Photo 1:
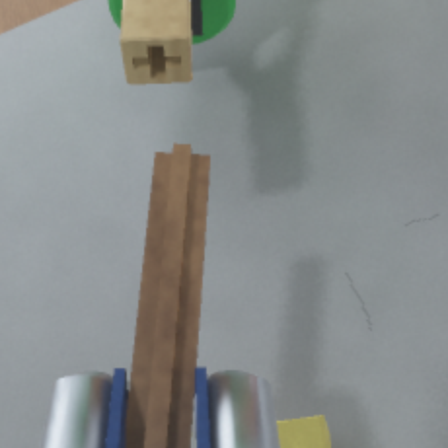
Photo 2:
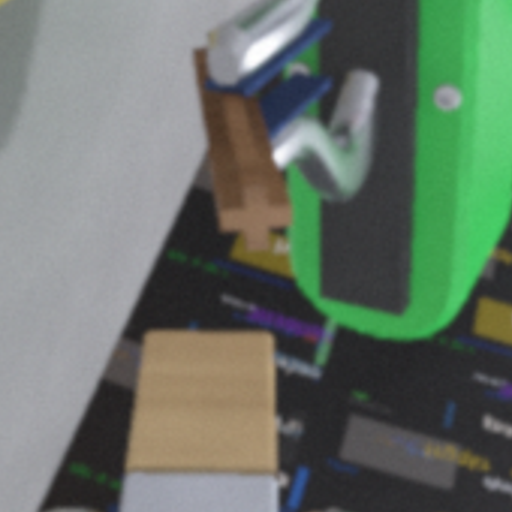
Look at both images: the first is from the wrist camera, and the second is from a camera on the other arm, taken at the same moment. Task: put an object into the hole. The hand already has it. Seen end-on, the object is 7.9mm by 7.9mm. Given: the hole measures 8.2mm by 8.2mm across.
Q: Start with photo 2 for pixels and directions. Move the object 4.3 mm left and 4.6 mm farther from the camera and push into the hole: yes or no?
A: No. Tilt the object's tail end 6° right and 5° closer to the camera, pivoting on its tip. Then make that move, and slide it straight in.
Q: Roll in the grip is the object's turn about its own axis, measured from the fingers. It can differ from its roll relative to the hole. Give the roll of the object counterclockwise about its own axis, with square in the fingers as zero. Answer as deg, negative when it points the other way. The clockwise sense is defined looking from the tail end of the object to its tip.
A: 0
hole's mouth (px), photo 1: (156, 62)
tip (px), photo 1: (182, 157)
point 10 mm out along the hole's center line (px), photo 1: (155, 108)
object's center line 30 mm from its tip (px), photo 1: (164, 364)
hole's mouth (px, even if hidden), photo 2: (209, 379)
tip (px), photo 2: (256, 218)
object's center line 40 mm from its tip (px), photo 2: (228, 102)
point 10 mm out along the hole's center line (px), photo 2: (213, 318)
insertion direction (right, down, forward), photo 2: [0.00, 0.32, -0.95]
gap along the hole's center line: 22.9 mm
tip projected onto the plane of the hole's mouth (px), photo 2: (257, 341)
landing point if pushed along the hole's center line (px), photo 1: (181, 43)
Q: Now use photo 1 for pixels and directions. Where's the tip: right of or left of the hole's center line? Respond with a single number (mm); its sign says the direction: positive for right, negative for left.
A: +4.1
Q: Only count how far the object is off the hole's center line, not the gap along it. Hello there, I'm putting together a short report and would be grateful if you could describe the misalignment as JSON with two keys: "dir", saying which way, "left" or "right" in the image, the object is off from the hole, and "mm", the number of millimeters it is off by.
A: {"dir": "right", "mm": 4.1}
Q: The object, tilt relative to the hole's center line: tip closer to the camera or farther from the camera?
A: closer
